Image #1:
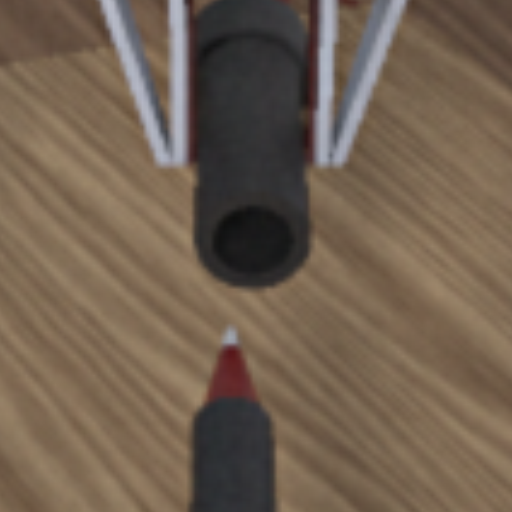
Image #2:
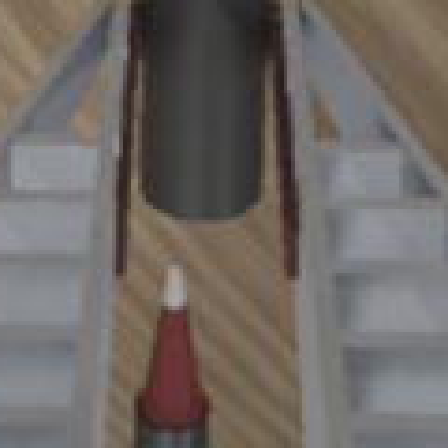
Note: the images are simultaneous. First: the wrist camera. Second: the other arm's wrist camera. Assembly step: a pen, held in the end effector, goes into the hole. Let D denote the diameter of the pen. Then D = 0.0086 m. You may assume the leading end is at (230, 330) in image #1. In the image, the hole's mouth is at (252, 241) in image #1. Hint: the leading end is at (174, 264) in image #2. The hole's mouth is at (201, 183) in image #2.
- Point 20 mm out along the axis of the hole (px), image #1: (255, 340)
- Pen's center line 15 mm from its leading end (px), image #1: (231, 411)
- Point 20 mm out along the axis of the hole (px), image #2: (197, 344)
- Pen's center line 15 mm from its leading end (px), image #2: (172, 380)
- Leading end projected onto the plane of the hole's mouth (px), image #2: (176, 162)
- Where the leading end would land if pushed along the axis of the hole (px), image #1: (229, 268)

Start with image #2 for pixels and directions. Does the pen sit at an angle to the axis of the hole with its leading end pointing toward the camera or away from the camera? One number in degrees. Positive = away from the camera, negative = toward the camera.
0

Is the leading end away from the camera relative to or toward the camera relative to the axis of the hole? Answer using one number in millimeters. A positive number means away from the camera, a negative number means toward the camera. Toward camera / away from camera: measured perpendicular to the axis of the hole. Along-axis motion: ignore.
3.7

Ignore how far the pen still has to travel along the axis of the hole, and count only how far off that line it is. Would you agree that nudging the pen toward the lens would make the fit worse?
No
